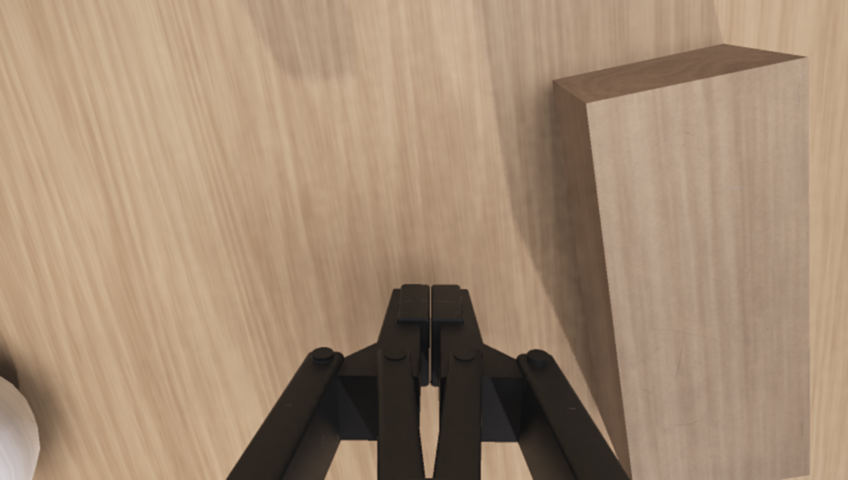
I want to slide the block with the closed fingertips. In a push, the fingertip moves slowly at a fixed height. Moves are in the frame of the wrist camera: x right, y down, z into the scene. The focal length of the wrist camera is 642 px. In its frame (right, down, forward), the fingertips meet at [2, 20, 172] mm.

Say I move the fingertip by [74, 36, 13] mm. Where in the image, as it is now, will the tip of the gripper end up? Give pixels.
[687, 436]

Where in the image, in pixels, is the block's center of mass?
[679, 274]

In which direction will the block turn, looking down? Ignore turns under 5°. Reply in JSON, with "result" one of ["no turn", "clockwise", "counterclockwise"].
{"result": "counterclockwise"}
